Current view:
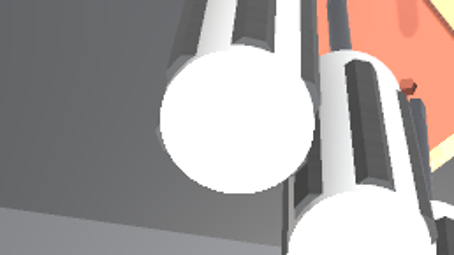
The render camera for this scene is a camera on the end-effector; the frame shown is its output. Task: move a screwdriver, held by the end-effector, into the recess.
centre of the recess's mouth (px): (407, 87)
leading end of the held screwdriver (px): (415, 105)
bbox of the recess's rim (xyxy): [397, 78, 416, 96]
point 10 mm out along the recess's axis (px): (410, 104)
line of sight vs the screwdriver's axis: 22.4°
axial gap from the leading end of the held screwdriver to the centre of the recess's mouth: 7 mm
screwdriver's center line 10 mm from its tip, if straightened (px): (419, 124)
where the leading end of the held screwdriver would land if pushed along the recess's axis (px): (413, 94)
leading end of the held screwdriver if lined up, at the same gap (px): (409, 98)
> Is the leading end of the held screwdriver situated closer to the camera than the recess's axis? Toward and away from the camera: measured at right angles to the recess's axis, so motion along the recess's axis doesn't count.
no
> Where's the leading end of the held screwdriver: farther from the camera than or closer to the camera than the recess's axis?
farther
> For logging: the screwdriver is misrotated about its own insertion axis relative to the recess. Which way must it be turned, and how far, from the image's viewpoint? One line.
counterclockwise 8.3 degrees
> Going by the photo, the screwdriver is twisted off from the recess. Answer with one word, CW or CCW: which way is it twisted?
CW
